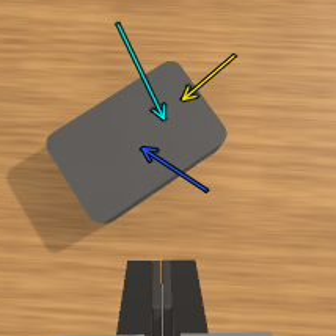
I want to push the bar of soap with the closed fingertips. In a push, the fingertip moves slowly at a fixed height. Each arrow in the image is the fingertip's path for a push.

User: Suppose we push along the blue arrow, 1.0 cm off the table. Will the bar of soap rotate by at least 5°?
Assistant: No.
